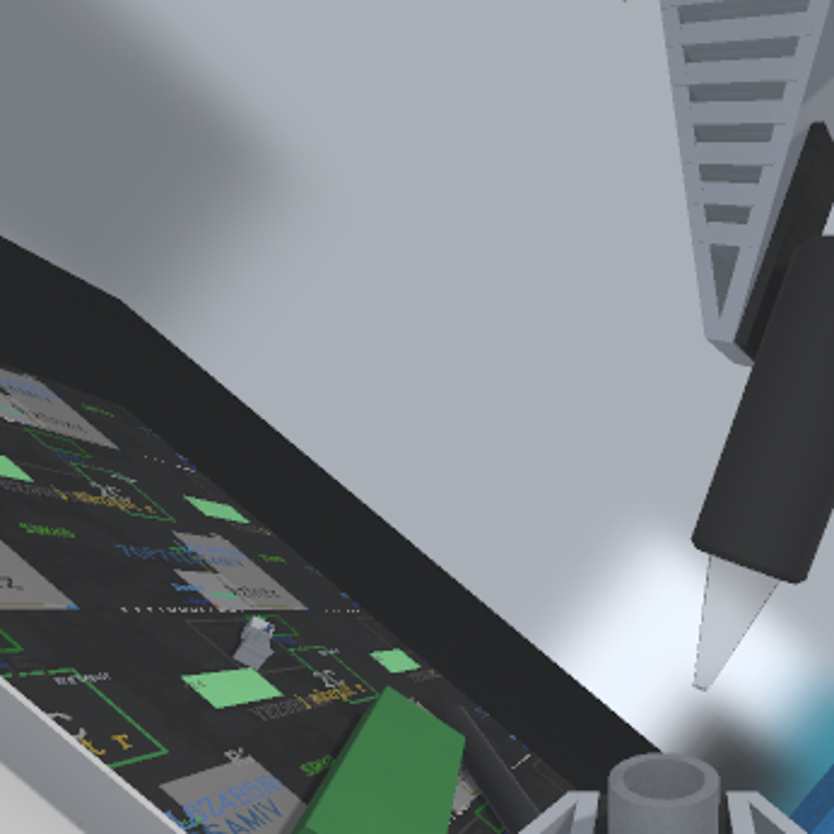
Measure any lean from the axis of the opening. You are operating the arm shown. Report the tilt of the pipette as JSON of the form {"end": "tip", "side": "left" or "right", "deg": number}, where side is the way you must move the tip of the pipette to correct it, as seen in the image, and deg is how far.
{"end": "tip", "side": "right", "deg": 18}
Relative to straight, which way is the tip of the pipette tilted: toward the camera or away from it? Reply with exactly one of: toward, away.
toward
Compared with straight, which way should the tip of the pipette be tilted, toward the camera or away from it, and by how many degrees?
Away from the camera, 8°
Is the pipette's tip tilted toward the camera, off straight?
Yes.
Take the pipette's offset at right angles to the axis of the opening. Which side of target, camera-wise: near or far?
Far.
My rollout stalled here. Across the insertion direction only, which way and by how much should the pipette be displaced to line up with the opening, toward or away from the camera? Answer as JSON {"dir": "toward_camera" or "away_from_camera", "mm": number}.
{"dir": "toward_camera", "mm": 8.5}
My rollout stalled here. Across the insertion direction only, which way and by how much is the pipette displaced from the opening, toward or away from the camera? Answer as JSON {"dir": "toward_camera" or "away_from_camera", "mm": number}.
{"dir": "away_from_camera", "mm": 8.5}
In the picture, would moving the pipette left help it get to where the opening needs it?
Yes
